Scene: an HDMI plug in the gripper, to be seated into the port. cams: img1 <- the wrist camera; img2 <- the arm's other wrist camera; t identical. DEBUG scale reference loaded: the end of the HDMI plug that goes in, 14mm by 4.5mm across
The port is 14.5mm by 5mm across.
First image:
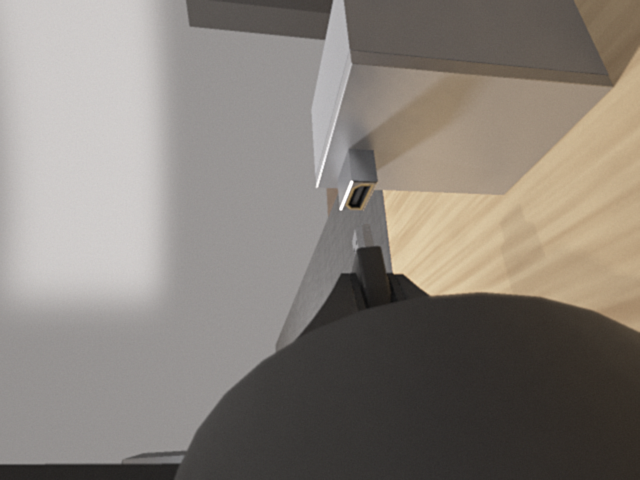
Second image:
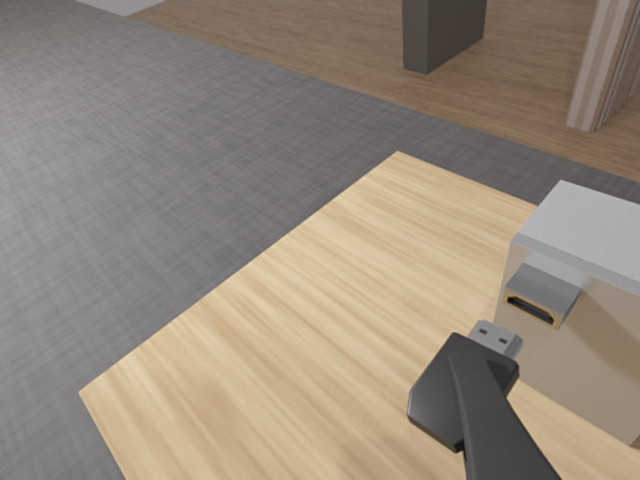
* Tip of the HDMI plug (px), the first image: (360, 234)
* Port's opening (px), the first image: (358, 197)
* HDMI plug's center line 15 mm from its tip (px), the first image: (368, 277)
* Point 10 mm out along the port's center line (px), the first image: (361, 224)
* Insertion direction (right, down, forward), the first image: [-0.05, -0.90, 0.43]
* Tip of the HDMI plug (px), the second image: (500, 330)
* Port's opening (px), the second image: (530, 308)
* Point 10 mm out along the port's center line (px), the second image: (514, 330)
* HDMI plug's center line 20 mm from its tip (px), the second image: (465, 381)
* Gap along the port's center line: 12 mm
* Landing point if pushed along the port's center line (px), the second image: (519, 304)
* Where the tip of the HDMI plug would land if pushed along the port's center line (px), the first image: (356, 202)
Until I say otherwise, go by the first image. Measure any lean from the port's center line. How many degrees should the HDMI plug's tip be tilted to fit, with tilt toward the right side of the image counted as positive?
4.1°
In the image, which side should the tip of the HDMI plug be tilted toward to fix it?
Right
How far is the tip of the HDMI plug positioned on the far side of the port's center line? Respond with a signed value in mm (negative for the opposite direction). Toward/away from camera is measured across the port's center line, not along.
3
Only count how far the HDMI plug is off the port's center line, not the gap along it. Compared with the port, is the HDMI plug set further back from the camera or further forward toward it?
Further back
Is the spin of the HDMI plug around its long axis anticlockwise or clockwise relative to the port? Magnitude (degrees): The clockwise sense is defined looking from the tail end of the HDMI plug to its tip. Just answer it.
Anticlockwise, 8.2 degrees
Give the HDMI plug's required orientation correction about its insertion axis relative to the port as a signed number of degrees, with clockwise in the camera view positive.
8.2°
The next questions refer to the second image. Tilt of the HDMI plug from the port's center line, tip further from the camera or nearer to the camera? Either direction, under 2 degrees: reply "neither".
Nearer
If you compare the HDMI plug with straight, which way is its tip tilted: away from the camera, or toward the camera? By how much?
Toward the camera, 3.5 degrees
